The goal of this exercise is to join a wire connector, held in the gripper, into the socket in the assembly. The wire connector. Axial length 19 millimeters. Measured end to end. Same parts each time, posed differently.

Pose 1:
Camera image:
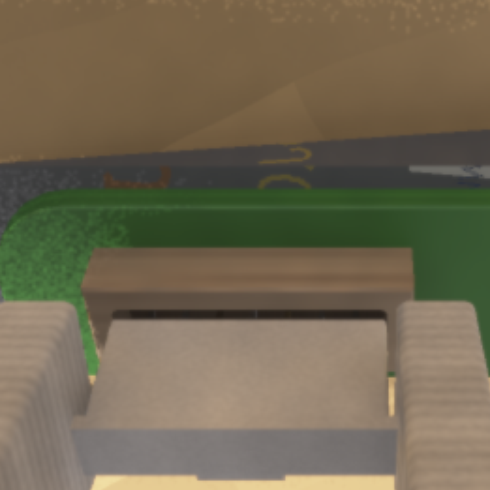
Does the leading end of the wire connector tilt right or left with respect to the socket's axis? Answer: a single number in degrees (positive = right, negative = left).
0

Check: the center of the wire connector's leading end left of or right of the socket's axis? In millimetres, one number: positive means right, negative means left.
0
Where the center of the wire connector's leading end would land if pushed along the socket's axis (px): [251, 333]

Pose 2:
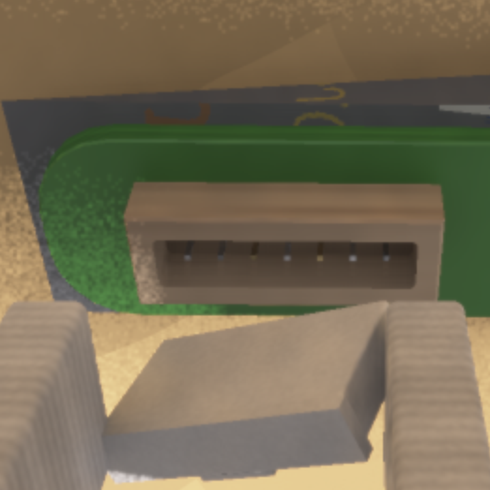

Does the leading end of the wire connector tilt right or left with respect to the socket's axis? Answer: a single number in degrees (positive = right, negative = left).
+18
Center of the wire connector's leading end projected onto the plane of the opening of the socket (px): [284, 285]

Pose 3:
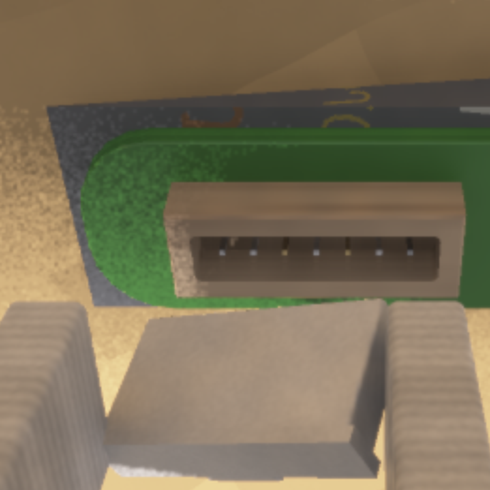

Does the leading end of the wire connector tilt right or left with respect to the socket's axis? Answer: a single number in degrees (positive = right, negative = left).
+12

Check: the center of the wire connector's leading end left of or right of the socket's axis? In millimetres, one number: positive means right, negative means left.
-5
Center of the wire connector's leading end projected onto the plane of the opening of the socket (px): [279, 242]

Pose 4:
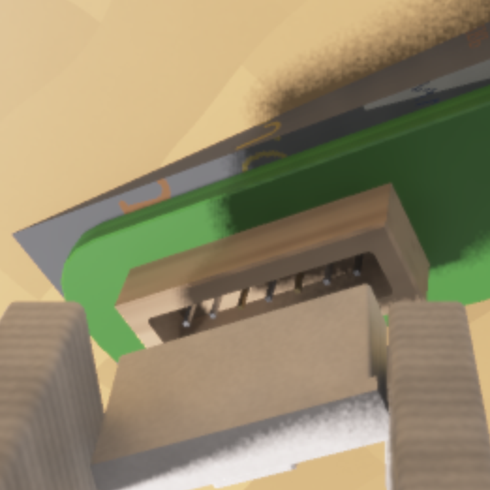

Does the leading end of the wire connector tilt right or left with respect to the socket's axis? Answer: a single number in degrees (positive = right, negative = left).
-5

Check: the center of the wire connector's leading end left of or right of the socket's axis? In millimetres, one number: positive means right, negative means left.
-1
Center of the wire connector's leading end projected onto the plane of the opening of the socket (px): [263, 292]

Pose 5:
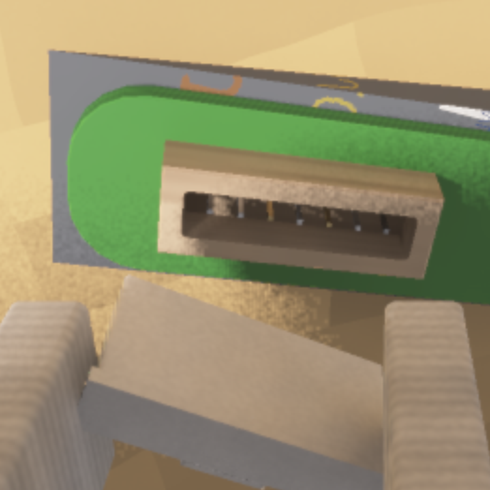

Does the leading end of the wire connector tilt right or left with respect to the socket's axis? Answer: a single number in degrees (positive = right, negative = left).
+6

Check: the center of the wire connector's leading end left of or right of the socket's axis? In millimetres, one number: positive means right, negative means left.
-8
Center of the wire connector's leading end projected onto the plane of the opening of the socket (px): [247, 233]
